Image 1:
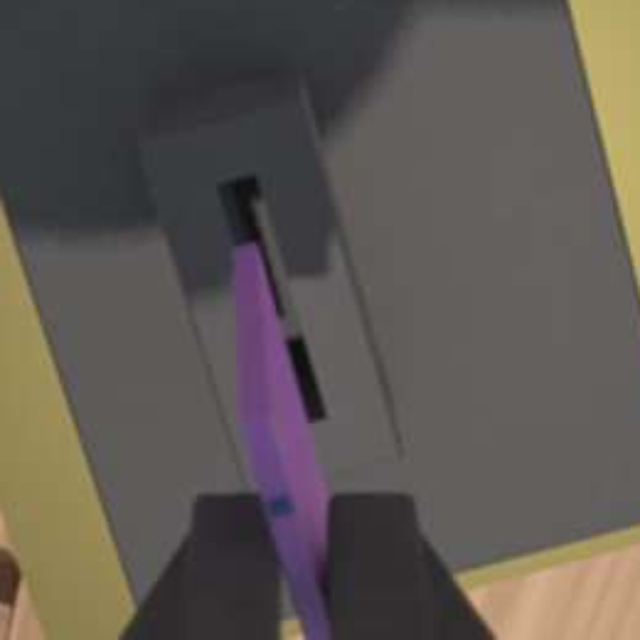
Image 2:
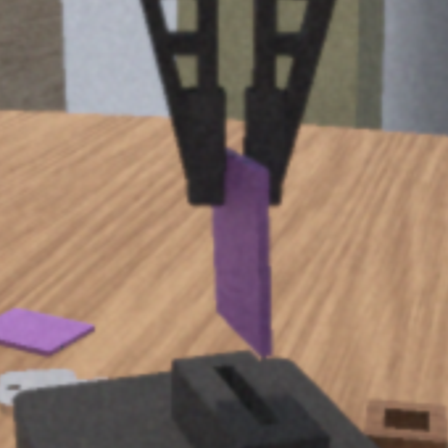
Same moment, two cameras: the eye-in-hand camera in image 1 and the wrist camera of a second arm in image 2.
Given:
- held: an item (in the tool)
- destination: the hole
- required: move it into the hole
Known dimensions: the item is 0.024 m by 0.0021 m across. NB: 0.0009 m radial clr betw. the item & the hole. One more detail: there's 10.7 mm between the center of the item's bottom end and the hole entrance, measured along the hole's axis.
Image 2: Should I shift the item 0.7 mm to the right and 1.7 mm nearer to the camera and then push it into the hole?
No. Swing the item's rear end 3° to the right, pivoting on its leading end. Then make that move, and guide it straight in.

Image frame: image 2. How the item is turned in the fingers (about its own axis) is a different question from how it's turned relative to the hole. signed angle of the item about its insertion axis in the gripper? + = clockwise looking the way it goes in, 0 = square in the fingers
-15°

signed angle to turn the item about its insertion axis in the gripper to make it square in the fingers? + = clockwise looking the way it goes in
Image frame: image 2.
+15°
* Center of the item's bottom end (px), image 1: (279, 368)
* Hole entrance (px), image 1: (273, 303)
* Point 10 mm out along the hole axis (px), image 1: (273, 346)
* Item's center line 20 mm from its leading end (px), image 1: (292, 486)
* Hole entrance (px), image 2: (245, 393)
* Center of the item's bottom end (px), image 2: (242, 333)
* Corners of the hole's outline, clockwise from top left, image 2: (211, 366), (231, 364), (283, 423), (261, 426)
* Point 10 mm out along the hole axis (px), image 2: (246, 341)
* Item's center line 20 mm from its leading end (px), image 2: (239, 223)
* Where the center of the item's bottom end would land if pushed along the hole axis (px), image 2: (241, 389)
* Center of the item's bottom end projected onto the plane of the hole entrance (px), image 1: (279, 321)
